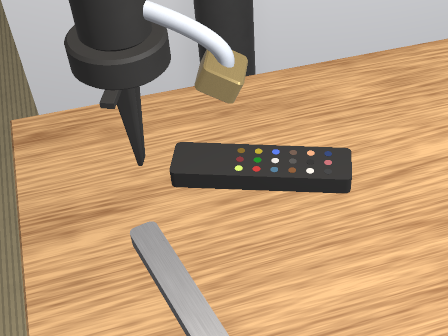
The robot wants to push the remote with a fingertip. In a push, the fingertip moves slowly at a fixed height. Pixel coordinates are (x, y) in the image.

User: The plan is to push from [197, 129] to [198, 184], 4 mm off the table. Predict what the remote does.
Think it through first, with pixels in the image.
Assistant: In the image, it goes mostly down.
The center of mass is at [262, 167].
The push's line passes left of the center of mass.
Pushing down, left of the center of mass, turns it counterclockwise.
Answer: It slides, and turns counterclockwise by about 30° (seen from above).
